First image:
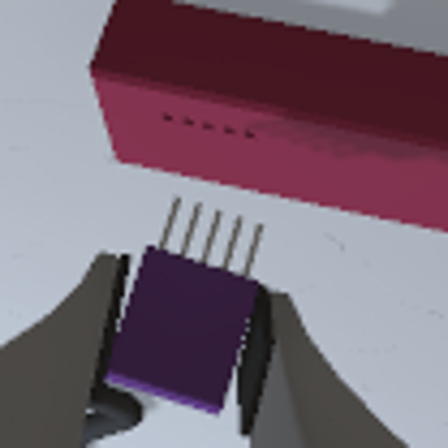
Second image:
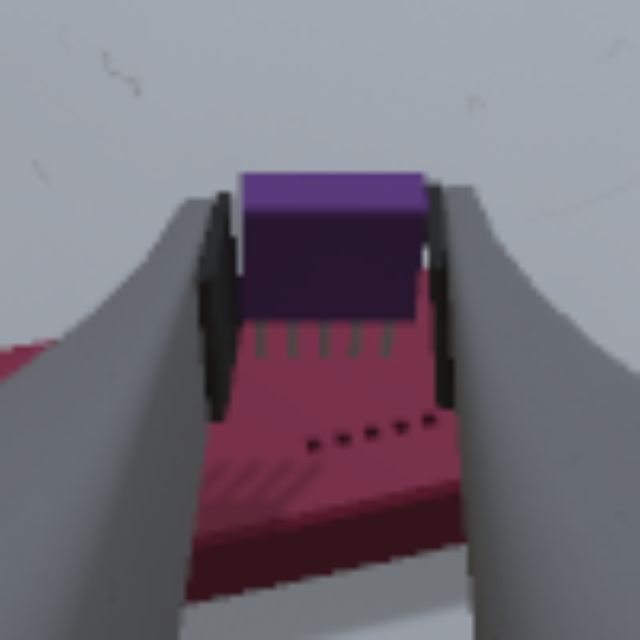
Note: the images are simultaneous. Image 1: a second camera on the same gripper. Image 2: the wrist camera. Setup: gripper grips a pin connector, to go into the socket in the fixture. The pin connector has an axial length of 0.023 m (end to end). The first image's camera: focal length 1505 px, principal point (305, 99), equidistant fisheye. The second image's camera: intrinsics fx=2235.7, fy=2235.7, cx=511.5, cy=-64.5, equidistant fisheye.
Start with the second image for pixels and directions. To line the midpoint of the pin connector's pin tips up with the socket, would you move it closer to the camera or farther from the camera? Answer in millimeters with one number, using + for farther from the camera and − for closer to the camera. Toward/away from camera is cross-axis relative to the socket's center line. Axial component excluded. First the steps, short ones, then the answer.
The second image: tip at (323, 353), socket at (372, 432)
The first image: tip at (219, 211), socket at (208, 126)
Let g be the gap along the axis, d the offset away from the second image's camera, and s the offset to the right in the second image
s ≈ -4.6 mm
In the second image it looks 6.1 mm out along the axis: 0.48 g + 0.88 d + 0.02 s = 6.1
In the first image it looks 9.1 mm out along the axis: 0.89 g + 0.45 d - 0.04 s = 9.1
Solving: g = 8.9 mm, d = 2.2 mm
Answer: -2.2
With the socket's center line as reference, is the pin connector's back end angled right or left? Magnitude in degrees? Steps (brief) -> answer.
Tip at (323, 353)
20 mm back along its center line: (332, 217)
If it were straight, that would be at (332, 217)
The difference has a component of 0.0 px left
At about 13.47 px/mm, that's 0.0 / 13.47 = 0.0 mm
Its back end leans asin(0.0 / 20) = 0° that way
Answer: 0°
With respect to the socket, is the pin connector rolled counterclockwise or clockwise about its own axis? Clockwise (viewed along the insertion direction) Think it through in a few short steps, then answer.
Across its tip, its midline runs from (256, 352) to (390, 352)
Matched to the socket, that would run from (258, 366) to (387, 339)
So it's rolled about 13° clockwise
Answer: Clockwise
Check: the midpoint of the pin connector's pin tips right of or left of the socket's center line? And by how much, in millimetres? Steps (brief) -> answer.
Tip at (323, 353), socket at (372, 432)
Gap along the axis ≈ 8.8 mm
Pushed straight in, it lands at (320, 405)
Its miss has a component of 53.9 px left
Scale that way ≈ 11.83 px/mm
Offset = 53.9 / 11.83 = 4.6 mm
Answer: Left, 4.6 mm
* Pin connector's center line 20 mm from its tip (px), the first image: (170, 366)
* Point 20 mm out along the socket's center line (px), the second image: (385, 310)
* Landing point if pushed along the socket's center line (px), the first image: (239, 147)
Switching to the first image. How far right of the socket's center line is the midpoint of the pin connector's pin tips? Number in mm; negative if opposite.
4.3
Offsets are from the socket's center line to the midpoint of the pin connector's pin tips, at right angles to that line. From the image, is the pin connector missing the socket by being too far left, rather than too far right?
No
